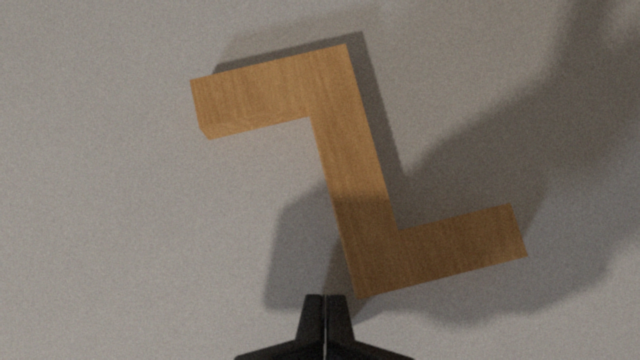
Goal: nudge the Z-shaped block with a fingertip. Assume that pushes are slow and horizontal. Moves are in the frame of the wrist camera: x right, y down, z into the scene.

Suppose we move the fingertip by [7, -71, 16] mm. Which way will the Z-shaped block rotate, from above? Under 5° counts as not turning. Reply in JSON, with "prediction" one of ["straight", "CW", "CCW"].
{"prediction": "straight"}

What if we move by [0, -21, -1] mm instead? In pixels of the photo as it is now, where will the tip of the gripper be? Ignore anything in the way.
[325, 254]

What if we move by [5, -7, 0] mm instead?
[340, 296]

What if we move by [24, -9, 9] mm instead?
[391, 283]
